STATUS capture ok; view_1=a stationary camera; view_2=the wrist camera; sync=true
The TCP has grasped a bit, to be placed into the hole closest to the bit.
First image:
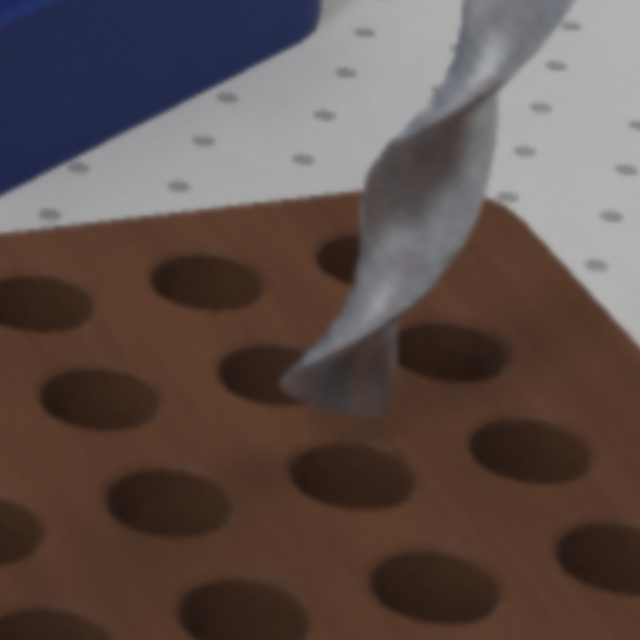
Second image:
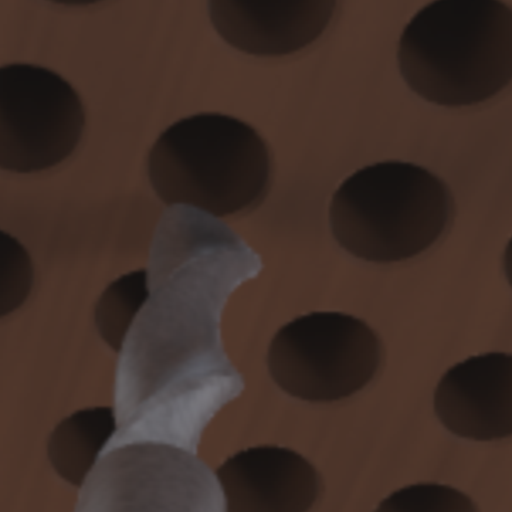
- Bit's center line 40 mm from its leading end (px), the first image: [480, 63]
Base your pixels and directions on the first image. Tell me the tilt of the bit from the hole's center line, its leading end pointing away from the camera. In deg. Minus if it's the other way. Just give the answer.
5
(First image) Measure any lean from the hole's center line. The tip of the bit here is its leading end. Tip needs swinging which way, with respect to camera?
Toward the camera.
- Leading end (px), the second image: [209, 241]
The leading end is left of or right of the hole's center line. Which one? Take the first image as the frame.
Left
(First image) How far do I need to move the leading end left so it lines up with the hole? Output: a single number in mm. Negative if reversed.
-3
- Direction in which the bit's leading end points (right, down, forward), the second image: [0.12, -0.45, 0.89]
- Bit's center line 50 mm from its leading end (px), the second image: [159, 475]
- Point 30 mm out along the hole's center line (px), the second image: [218, 353]
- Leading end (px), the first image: [332, 396]
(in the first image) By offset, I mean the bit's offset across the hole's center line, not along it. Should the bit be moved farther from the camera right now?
No
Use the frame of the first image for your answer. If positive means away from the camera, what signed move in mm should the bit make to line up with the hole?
-3 mm
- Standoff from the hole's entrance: 6 mm
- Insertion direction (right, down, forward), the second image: [0.01, -0.64, 0.77]
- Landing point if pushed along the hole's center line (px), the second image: [207, 205]
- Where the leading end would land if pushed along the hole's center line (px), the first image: [325, 452]
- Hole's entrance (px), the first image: [352, 472]
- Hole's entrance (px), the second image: [208, 170]
